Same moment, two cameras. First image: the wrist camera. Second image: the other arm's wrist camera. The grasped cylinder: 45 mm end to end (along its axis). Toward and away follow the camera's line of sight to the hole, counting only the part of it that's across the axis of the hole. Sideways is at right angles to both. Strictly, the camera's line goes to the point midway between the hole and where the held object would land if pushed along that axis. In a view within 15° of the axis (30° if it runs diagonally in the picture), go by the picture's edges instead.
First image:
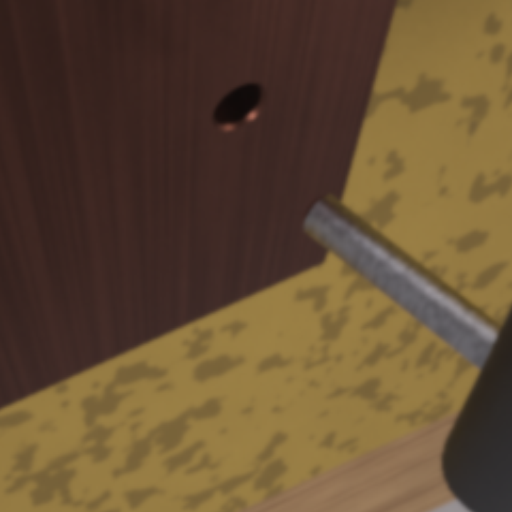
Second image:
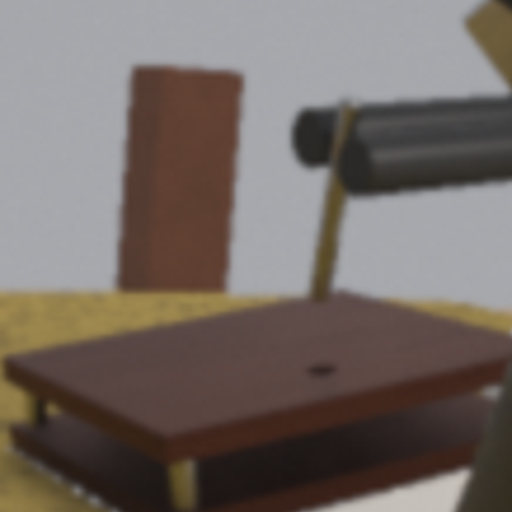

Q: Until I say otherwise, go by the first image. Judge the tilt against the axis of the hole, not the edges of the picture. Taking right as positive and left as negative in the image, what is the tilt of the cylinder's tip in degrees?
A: -17°

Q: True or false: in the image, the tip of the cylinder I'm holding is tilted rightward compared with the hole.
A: False

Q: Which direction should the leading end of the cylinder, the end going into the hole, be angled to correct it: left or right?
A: right
